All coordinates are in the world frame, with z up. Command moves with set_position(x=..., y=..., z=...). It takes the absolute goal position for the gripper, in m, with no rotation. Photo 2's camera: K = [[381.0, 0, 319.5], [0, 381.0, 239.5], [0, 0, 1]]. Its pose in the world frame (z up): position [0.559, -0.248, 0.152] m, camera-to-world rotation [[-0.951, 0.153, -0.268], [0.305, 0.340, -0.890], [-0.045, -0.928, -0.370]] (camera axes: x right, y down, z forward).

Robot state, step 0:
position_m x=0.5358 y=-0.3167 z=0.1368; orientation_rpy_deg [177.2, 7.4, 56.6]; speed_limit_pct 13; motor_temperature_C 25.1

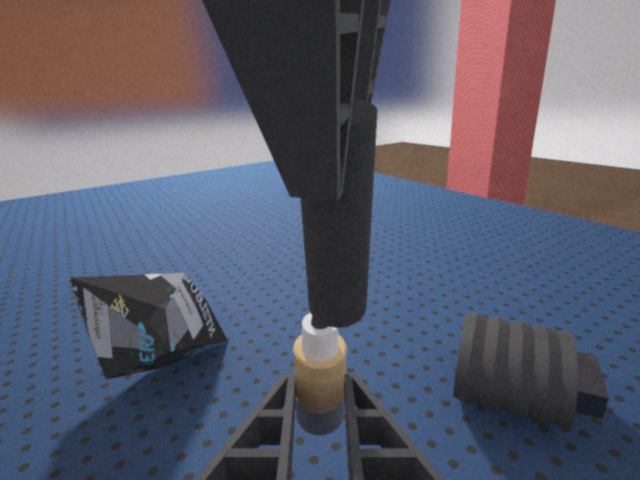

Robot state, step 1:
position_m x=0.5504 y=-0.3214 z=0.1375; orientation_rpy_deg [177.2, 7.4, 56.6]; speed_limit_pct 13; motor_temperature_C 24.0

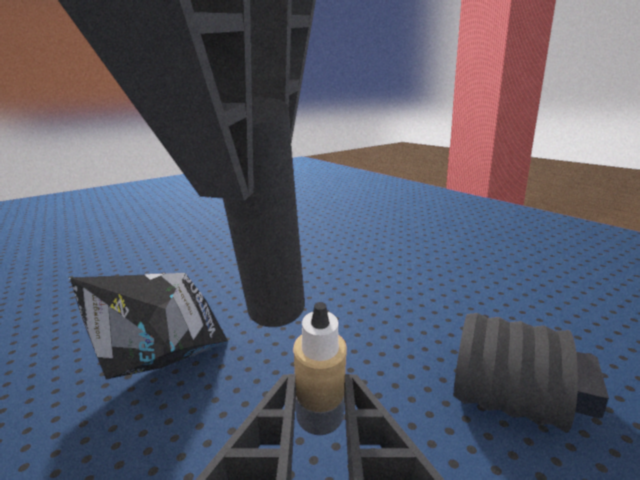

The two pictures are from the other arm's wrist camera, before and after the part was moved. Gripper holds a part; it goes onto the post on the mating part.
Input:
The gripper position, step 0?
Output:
x=0.5358 y=-0.3167 z=0.1368
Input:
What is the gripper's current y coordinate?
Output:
-0.3214
